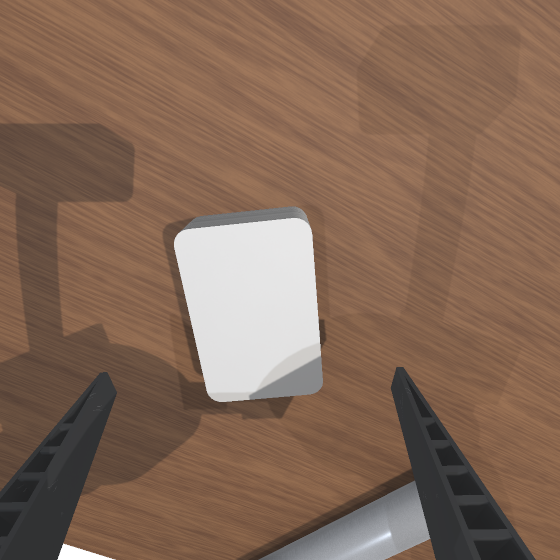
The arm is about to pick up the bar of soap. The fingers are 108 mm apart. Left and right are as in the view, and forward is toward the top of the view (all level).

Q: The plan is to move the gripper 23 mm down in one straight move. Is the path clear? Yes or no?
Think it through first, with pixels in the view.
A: Path of the gripper's tip: (252, 380) to (256, 347)
Height above the table: 50 mm to 27 mm
Nothing is in the way.
Answer: Yes

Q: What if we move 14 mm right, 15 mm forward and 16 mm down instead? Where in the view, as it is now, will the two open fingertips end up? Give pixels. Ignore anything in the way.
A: (156, 327) and (420, 322)
